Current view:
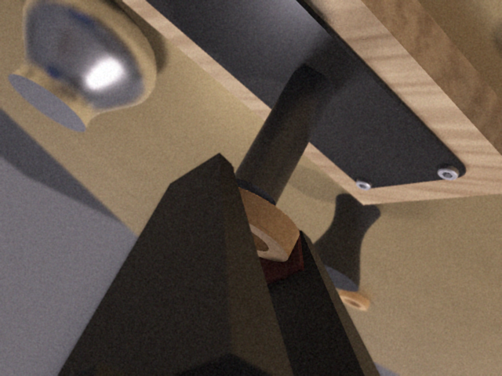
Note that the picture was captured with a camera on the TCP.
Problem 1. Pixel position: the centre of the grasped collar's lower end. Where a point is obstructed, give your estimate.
(252, 212)
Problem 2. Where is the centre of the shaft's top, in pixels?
(252, 194)
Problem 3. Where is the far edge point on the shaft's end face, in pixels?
(248, 201)
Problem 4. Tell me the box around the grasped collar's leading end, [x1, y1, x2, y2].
[207, 181, 299, 239]
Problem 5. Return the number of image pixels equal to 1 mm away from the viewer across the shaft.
1.1
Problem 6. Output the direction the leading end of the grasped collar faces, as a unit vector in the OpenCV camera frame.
[0.46, -0.82, 0.34]
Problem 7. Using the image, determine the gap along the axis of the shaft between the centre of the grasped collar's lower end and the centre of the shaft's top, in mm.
6
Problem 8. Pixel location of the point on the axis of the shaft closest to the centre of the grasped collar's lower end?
(243, 210)
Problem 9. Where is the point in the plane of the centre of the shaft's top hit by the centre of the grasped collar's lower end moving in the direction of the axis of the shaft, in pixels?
(261, 195)
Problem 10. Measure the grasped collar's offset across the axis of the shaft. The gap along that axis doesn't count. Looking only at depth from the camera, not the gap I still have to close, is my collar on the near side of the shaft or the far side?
It's on the near side.
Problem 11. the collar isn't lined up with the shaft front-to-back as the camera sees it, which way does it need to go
back, away from the camera
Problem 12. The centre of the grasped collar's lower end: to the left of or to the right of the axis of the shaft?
Right
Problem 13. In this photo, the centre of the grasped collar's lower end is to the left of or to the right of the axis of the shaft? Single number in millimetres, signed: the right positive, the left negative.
3
